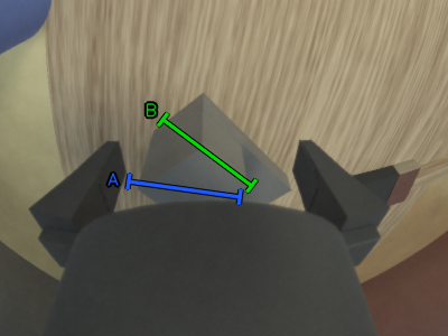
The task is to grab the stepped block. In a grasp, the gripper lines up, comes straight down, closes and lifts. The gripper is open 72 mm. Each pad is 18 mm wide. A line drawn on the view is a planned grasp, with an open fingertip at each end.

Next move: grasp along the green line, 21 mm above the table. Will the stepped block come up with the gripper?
Yes
